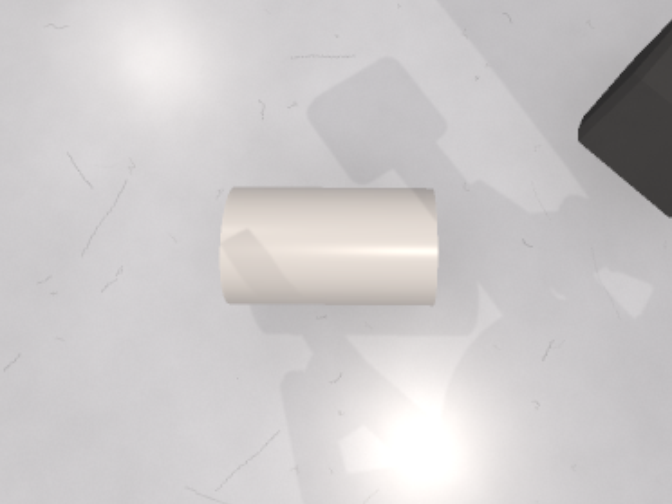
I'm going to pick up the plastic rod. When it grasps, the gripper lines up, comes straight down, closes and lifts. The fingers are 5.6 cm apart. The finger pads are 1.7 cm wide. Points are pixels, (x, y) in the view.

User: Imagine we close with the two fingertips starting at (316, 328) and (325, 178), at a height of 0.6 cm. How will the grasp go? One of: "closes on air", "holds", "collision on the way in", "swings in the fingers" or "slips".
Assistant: holds
